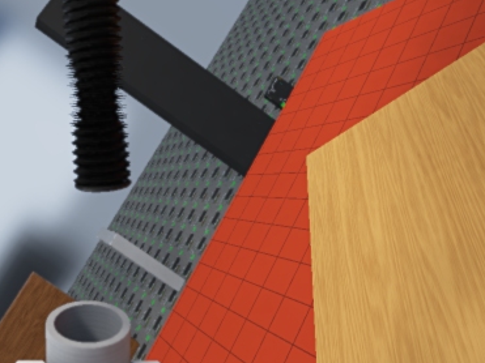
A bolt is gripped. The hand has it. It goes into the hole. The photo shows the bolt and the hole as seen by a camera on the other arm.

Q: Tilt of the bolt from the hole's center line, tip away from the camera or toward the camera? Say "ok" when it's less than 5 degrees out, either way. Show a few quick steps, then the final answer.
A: If it were straight, the bolt would be seen about 76° from end-on
It's seen about 78° from end-on
Its tail end leans 78 - 76 = 2° away from the camera, so its tip points toward the camera
Answer: ok

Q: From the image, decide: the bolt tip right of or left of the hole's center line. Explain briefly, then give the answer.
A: Tip at (102, 185), hole at (88, 322)
Gap along the axis ≈ 29.1 mm
Pushed straight in, it lands at (102, 290)
Its miss has a component of 14.0 px right
Scale that way ≈ 3.91 px/mm
Offset = 14.0 / 3.91 = 3.6 mm
Answer: Right

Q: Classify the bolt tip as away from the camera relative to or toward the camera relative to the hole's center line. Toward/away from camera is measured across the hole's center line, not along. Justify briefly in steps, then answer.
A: Tip at (102, 185), hole at (88, 322)
Gap along the axis ≈ 29.1 mm
Pushed straight in, it lands at (102, 290)
Its miss has a component of 31.7 px away from the camera
Scale that way ≈ 2.02 px/mm
Offset = 31.7 / 2.02 = 15.7 mm
Answer: Away

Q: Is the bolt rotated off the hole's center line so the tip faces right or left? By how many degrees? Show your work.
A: Tip at (102, 185)
30 mm back along its center line: (95, 74)
If it were straight, that would be at (103, 74)
The difference has a component of 7.9 px left
At about 3.78 px/mm, that's 7.9 / 3.78 = 2.1 mm
Its tail end leans asin(2.1 / 30) = 4° that way, so its tip points right
Answer: Right, 4 degrees
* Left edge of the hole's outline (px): (53, 321)
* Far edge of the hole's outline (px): (88, 304)
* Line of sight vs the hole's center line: 60 degrees
